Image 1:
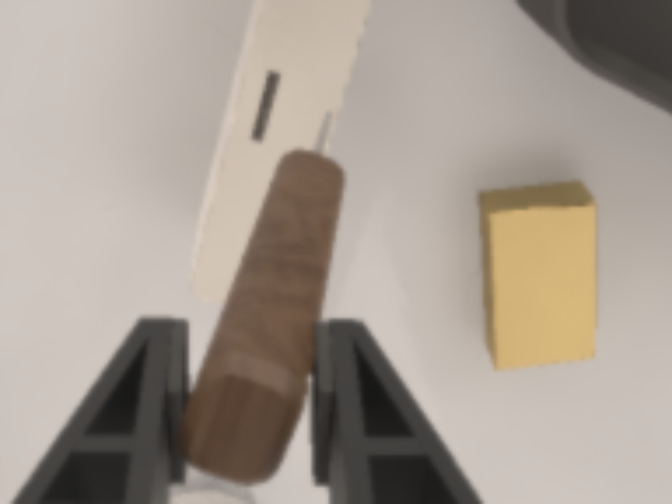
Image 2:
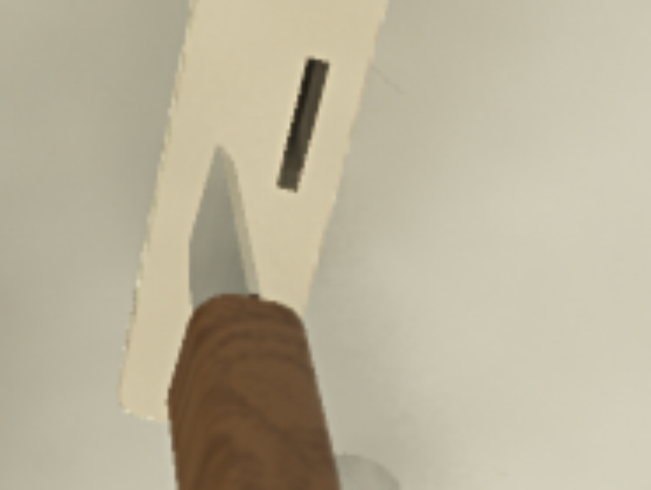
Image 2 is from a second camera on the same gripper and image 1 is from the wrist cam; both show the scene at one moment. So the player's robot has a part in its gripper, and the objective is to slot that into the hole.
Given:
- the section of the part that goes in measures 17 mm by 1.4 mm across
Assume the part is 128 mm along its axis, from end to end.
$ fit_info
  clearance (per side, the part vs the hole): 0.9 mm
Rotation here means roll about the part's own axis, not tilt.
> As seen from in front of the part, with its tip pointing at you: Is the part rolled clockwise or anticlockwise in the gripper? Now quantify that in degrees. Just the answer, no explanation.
17.4° anticlockwise
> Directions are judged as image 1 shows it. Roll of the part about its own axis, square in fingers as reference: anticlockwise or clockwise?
Clockwise
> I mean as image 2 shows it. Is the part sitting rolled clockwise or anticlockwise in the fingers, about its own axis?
Clockwise
